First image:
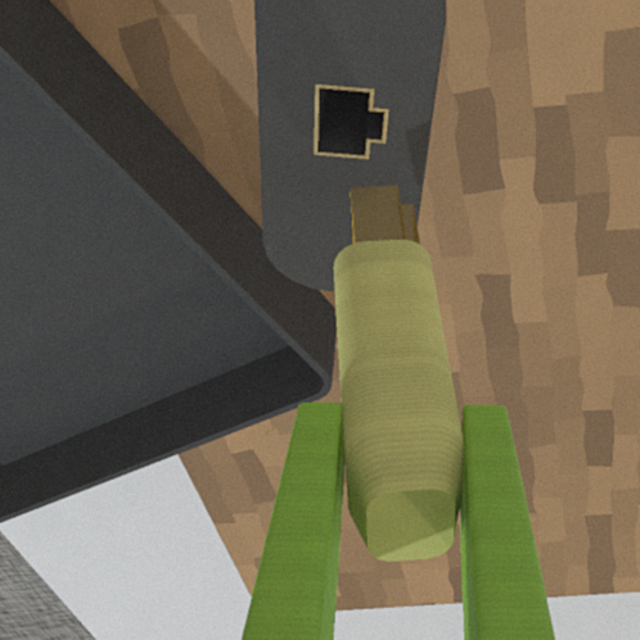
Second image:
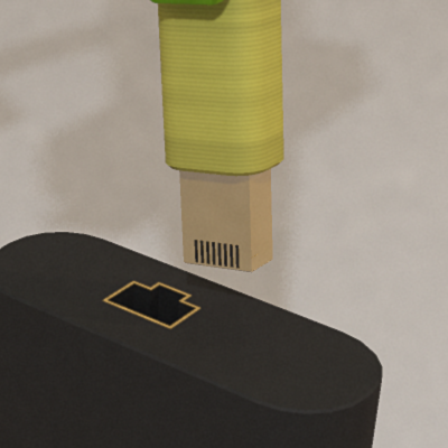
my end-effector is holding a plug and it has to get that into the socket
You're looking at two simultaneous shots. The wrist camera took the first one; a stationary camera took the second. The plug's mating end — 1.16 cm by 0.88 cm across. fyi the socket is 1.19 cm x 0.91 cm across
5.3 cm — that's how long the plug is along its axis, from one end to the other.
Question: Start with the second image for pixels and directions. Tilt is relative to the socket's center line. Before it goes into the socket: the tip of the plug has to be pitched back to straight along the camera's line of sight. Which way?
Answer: Away from the lens
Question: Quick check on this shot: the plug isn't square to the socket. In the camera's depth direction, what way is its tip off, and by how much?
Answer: Toward the camera, 11.0°
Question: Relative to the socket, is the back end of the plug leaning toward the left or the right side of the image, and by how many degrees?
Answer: Toward the left side, 5.7 degrees
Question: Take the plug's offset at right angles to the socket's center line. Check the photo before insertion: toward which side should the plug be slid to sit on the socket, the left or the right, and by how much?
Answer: The left, 11.2 mm
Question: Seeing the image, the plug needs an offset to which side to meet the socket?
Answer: The left
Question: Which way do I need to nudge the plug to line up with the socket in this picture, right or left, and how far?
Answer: Left, 11.2 mm
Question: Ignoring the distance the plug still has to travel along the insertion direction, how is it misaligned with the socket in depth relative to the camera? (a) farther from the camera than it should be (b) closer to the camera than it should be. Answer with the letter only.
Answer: b
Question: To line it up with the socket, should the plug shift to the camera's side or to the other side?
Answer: the other side
